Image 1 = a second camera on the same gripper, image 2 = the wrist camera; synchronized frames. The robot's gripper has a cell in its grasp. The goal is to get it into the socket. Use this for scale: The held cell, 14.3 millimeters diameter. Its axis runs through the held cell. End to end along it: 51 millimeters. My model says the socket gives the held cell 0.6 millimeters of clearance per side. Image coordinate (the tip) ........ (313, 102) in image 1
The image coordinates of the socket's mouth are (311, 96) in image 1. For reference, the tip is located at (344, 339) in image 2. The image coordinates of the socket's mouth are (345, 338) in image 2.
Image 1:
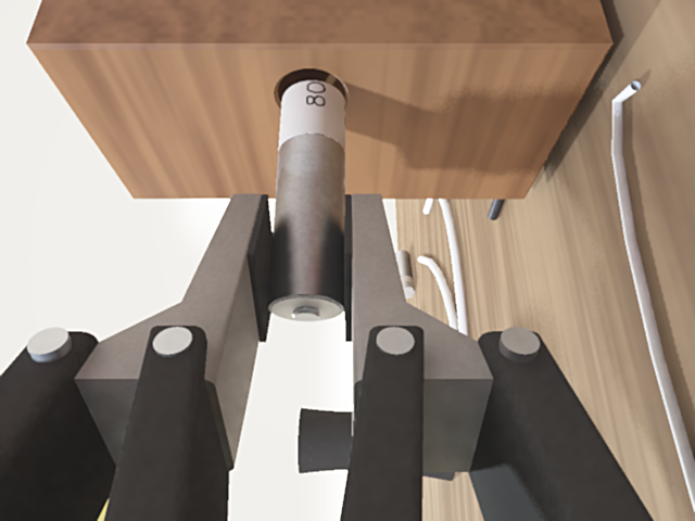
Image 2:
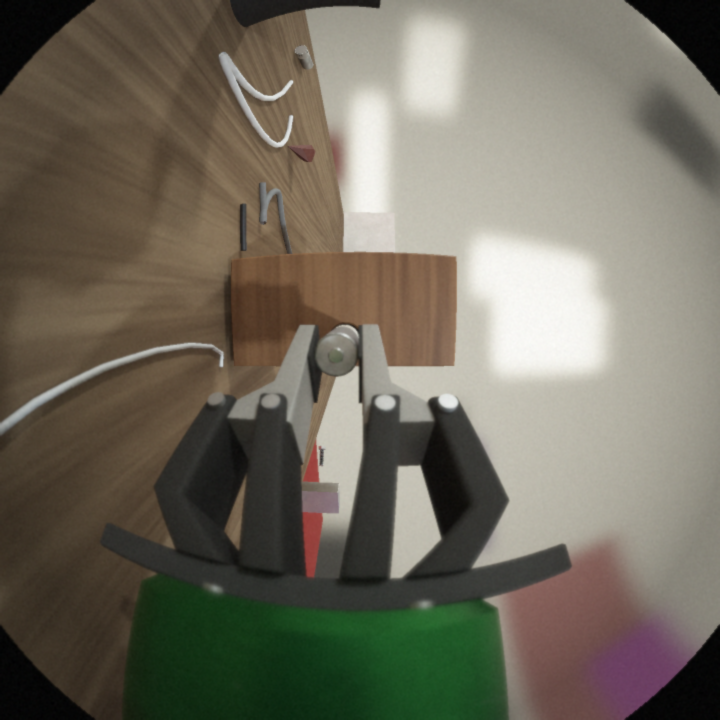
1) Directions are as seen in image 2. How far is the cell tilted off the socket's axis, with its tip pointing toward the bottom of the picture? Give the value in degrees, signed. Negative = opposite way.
0
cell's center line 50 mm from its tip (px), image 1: (306, 310)
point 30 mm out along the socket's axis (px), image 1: (307, 209)
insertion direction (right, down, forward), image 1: [0.00, -0.90, 0.43]
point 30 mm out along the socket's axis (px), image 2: (342, 346)
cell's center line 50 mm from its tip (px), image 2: (336, 355)
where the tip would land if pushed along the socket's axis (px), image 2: (344, 338)
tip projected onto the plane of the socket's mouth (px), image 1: (314, 96)

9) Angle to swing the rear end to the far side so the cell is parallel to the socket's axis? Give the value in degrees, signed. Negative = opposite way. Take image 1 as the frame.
0
